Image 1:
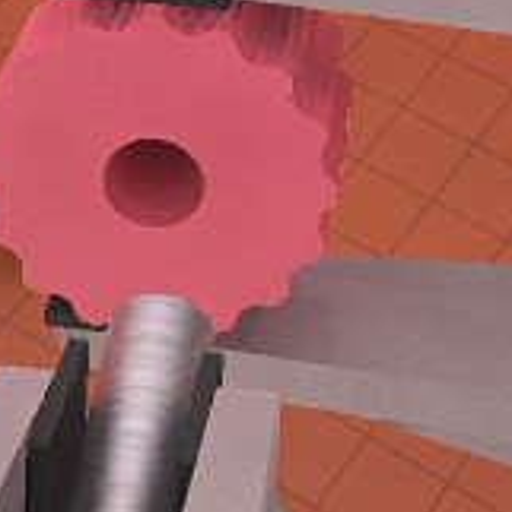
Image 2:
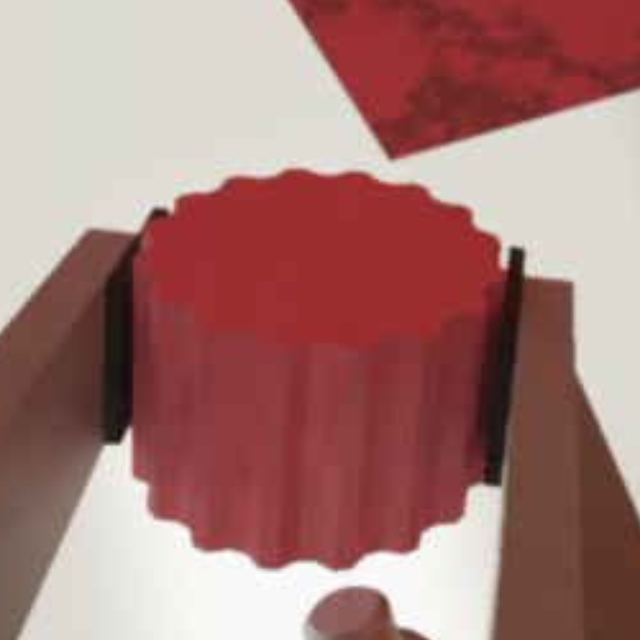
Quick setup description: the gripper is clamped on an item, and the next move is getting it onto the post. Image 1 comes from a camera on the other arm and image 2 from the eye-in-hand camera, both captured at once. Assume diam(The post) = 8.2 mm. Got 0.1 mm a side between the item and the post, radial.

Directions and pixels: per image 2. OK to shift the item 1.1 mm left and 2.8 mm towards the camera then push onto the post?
No. Tilt the item's back end 16° left and 6° away from the camera, pivoting on its leading end. Then make that move, and guide it straight on.
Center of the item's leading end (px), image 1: (153, 183)
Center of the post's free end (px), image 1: (163, 319)
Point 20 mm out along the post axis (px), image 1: (200, 136)
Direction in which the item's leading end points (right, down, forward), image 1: [-0.05, 0.41, -0.91]
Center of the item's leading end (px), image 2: (310, 454)
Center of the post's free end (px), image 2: (343, 609)
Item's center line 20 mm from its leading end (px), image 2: (324, 251)
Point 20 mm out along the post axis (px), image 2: (286, 417)
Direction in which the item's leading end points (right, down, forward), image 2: [-0.10, 0.94, 0.33]
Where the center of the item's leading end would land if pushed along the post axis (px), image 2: (349, 585)
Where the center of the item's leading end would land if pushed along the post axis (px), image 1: (124, 316)
